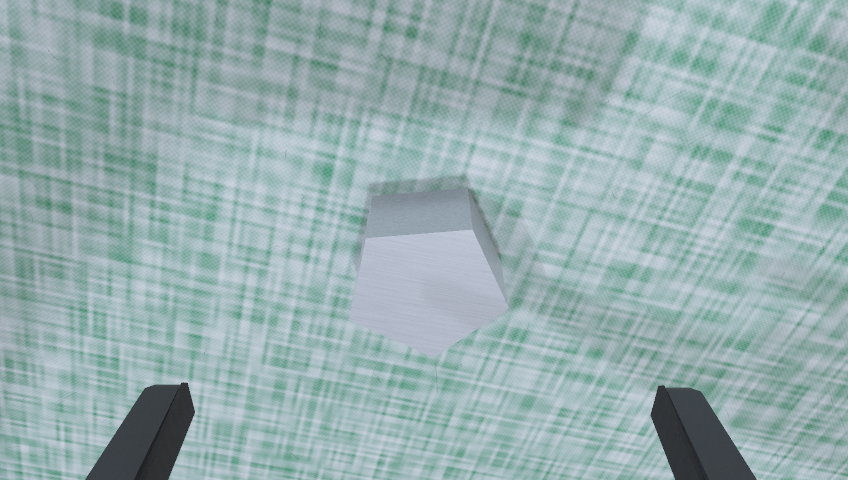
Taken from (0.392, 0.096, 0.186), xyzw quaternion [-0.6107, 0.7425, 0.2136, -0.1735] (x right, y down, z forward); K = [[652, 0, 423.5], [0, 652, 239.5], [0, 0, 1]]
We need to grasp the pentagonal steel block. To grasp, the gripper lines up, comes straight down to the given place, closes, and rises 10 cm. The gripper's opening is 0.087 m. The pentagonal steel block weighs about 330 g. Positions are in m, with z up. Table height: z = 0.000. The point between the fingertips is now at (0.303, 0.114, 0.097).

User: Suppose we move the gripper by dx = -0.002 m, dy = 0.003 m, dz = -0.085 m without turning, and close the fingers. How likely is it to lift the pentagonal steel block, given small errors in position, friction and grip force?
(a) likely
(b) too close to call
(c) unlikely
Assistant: c

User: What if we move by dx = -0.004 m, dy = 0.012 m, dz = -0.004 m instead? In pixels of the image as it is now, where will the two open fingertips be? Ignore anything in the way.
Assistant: (147, 403) and (587, 406)

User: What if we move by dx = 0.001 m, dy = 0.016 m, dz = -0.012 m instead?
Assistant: (134, 363) and (557, 366)
